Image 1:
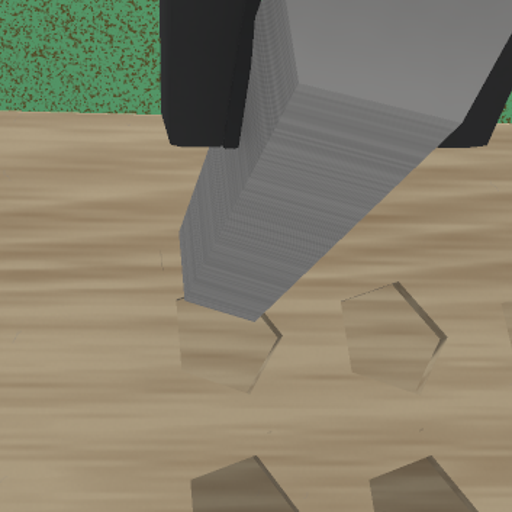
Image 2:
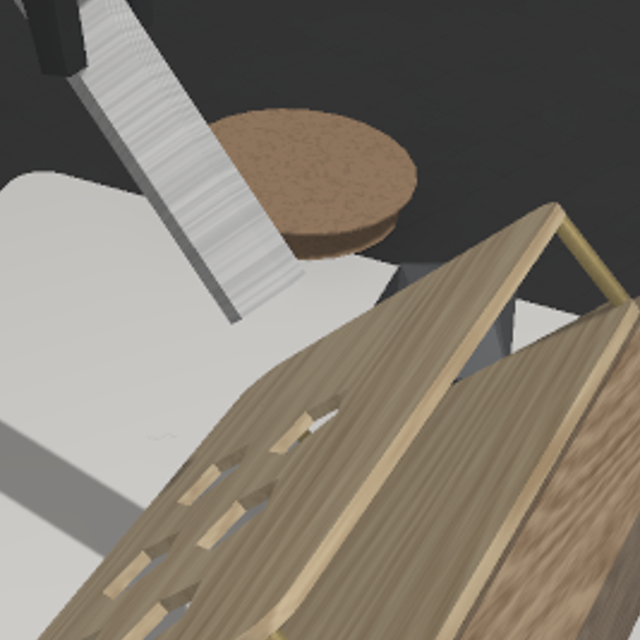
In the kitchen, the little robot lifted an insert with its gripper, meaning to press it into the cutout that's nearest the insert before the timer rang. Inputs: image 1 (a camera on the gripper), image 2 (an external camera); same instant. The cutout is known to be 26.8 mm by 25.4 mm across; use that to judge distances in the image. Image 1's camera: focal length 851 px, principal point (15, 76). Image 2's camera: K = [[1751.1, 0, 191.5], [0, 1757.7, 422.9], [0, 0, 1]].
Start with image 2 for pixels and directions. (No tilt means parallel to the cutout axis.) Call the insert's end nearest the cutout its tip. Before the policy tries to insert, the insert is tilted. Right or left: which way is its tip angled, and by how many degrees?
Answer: Left, 6 degrees
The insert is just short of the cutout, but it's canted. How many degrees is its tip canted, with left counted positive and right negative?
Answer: +6°
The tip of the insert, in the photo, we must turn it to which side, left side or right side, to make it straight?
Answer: right
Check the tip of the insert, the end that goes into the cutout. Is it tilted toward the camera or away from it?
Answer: Toward the camera
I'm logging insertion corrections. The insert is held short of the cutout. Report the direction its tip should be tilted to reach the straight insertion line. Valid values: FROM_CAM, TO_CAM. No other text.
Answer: FROM_CAM
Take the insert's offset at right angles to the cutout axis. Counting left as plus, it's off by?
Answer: -12.1 mm
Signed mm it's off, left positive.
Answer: -12.1 mm
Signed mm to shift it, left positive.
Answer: 12.1 mm
